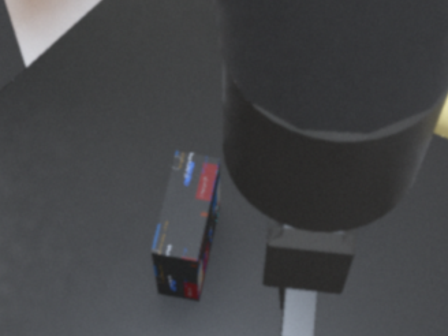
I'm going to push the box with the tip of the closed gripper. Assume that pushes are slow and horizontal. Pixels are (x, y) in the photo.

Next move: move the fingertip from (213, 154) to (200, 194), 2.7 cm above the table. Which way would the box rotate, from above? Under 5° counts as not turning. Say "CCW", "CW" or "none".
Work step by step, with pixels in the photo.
In the photo, it goes mostly down.
The center of mass is at (188, 228). Projected to the push's height, it's at (188, 233).
The push's line passes through the center of mass.
Pushing down, through the center of mass, slides it with almost no turn.
Answer: none
